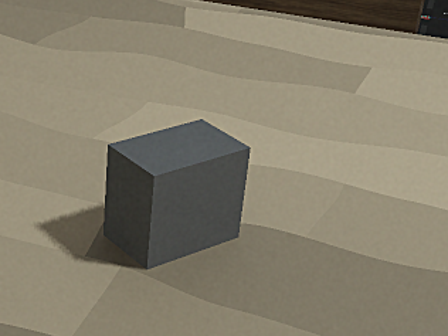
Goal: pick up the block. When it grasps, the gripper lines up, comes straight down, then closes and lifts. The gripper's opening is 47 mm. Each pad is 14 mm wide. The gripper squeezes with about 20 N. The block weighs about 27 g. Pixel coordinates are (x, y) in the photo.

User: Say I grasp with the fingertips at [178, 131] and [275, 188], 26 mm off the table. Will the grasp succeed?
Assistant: Yes
